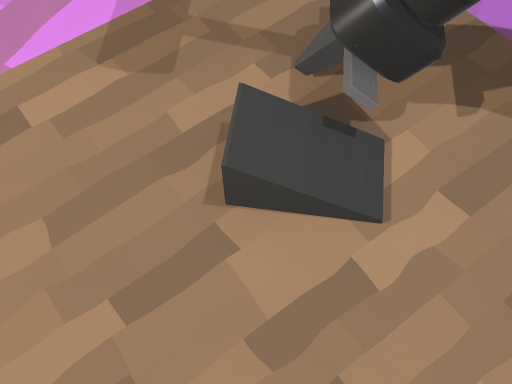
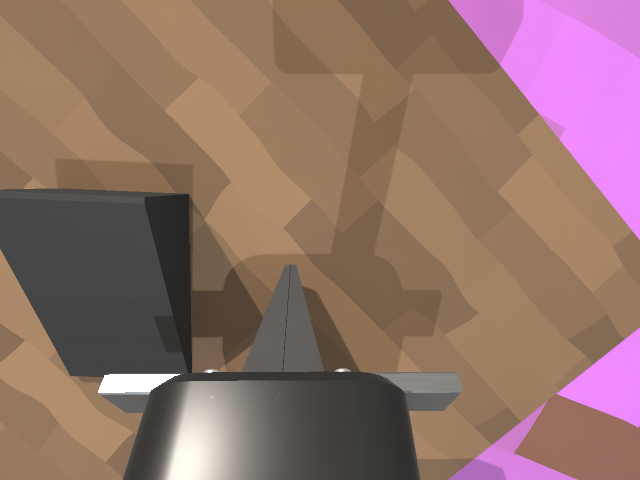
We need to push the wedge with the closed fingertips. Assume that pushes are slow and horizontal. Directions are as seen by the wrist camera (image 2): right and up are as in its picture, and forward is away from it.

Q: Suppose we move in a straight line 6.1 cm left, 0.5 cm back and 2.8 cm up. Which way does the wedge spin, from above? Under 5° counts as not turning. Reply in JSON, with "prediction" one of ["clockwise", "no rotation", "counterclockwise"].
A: {"prediction": "counterclockwise"}

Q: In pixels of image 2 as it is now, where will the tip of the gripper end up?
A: [133, 200]

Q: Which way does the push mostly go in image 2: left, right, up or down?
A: left

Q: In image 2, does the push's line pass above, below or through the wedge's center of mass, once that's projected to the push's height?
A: Above it
